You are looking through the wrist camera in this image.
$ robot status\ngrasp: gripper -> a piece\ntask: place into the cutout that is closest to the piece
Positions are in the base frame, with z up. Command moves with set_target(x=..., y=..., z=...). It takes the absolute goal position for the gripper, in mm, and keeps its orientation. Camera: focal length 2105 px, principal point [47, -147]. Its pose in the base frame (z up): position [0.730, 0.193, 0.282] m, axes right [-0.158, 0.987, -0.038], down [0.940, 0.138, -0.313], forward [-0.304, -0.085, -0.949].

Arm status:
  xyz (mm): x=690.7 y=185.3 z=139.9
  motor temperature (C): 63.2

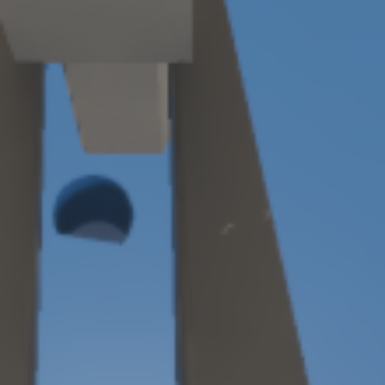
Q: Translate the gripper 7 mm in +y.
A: set_target(x=690.7, y=192.3, z=139.9)
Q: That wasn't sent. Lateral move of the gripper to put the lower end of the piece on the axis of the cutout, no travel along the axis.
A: set_target(x=692.4, y=182.0, z=139.9)
